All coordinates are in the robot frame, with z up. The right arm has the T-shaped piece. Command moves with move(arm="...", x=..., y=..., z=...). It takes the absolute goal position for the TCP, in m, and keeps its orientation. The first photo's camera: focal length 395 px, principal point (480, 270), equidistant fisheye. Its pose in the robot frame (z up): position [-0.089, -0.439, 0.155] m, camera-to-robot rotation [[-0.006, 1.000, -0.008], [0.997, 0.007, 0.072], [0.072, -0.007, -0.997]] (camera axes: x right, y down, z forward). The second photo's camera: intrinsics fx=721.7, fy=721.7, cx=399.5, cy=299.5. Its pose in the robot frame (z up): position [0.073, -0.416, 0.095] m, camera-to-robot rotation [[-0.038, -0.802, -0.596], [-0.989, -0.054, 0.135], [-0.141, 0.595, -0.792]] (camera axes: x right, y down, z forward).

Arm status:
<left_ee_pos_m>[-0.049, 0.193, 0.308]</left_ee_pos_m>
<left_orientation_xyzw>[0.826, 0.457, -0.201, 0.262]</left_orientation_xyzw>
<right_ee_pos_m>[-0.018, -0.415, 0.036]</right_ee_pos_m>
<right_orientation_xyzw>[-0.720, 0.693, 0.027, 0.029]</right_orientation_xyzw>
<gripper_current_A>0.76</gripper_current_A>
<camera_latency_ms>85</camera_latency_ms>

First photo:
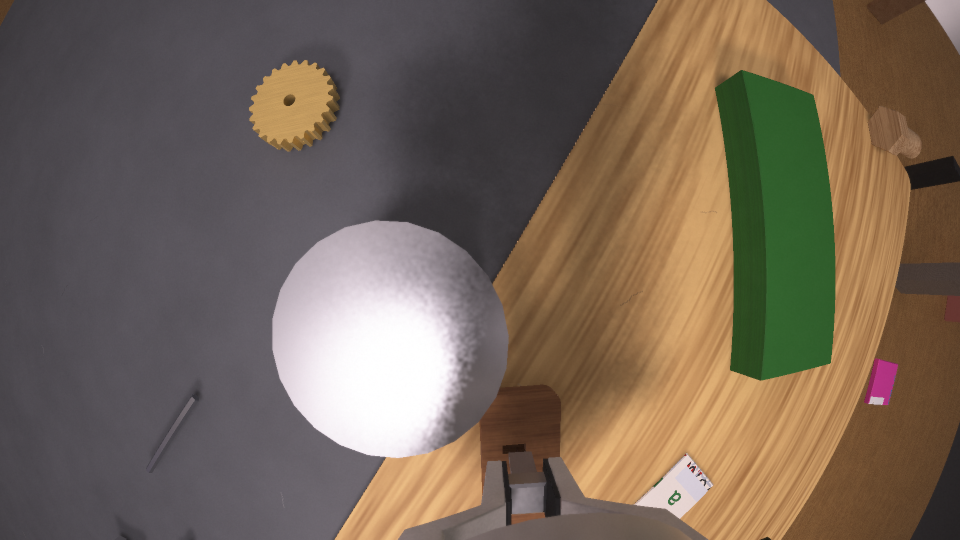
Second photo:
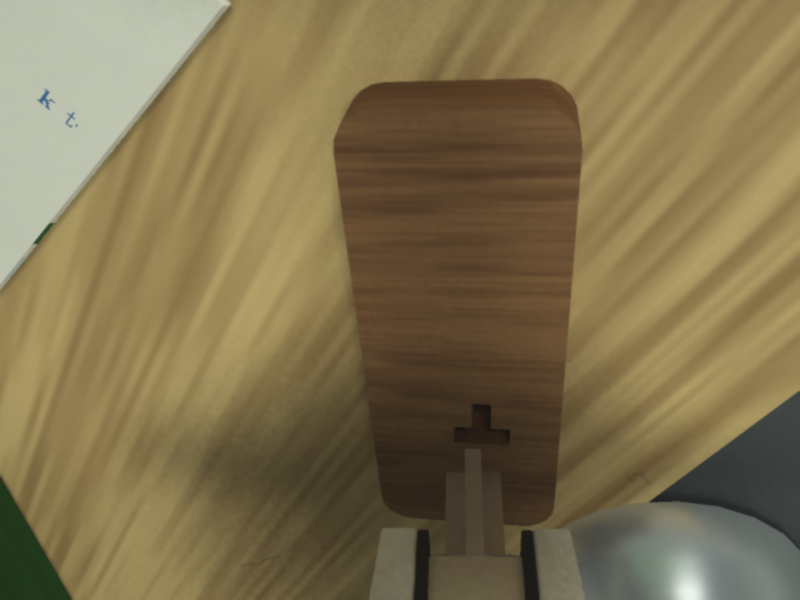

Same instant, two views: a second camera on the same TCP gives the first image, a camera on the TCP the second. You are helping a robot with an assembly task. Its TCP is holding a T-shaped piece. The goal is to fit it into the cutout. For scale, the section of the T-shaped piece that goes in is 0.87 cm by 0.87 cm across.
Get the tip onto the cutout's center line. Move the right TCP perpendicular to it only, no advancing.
move(arm="right", x=-0.017, y=-0.416, z=0.036)
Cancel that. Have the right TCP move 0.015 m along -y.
move(arm="right", x=-0.018, y=-0.430, z=0.036)
